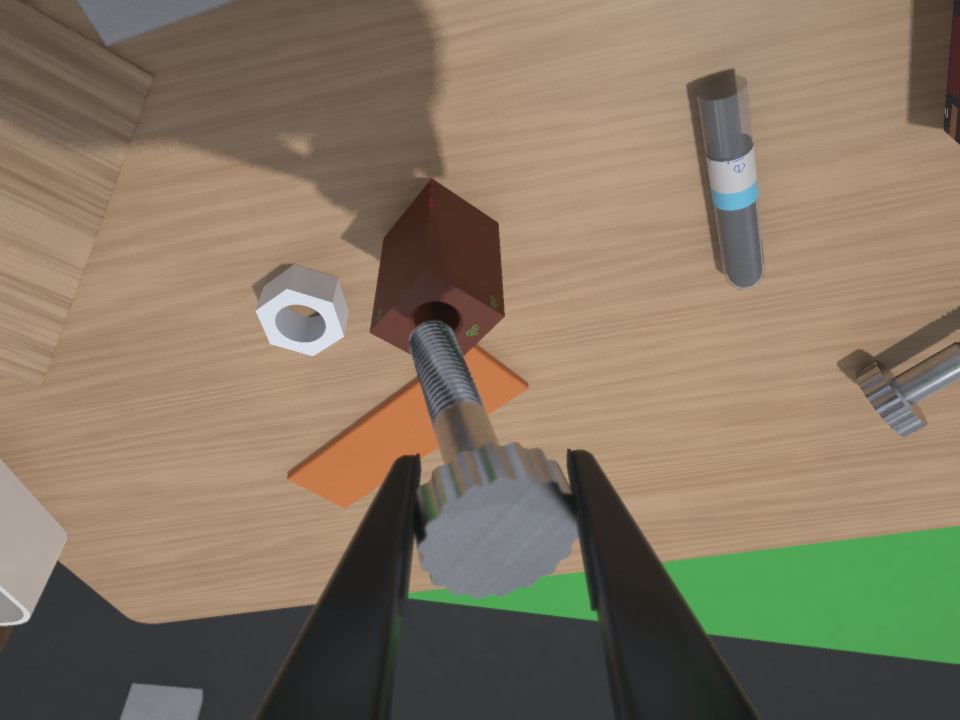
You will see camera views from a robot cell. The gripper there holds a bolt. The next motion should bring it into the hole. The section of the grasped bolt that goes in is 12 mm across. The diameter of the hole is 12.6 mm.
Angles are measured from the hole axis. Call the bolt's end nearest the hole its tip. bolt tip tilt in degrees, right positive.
-12

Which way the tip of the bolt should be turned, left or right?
It should be turned to the right.

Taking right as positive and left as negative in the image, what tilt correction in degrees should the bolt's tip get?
12°

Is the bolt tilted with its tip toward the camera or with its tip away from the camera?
It's tilted 12° with its tip away from the camera.

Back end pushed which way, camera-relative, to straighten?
Away from the camera.

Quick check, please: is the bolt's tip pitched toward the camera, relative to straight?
No

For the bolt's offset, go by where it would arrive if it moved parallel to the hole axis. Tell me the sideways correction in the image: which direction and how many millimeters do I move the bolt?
Right, 1.1 mm

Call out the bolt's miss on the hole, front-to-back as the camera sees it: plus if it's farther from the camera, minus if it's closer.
-6.0 mm
